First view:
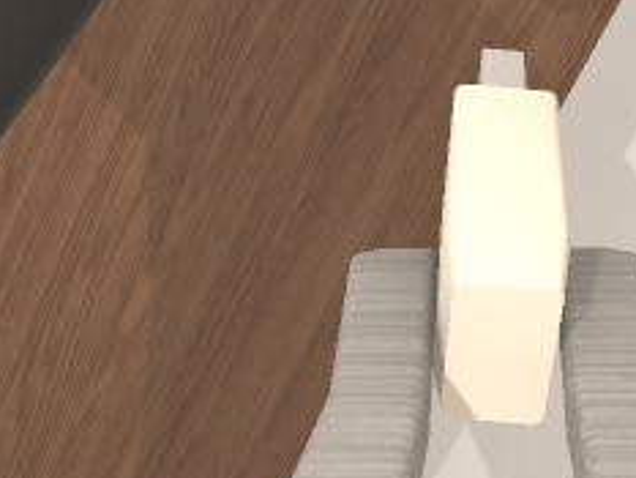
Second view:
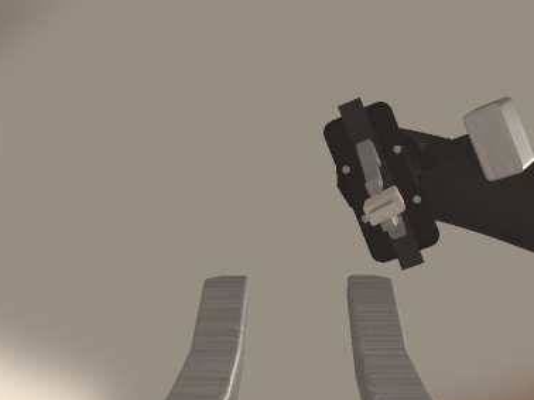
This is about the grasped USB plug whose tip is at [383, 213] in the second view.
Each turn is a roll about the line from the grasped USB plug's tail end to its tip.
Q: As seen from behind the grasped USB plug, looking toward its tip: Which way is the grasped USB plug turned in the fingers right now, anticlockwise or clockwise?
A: Clockwise
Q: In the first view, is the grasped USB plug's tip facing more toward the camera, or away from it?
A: Away
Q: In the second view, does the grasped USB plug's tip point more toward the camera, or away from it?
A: Toward
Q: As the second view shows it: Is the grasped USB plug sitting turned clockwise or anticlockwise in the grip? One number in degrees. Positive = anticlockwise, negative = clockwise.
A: 6
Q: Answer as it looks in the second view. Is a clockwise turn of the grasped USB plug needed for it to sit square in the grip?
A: Yes
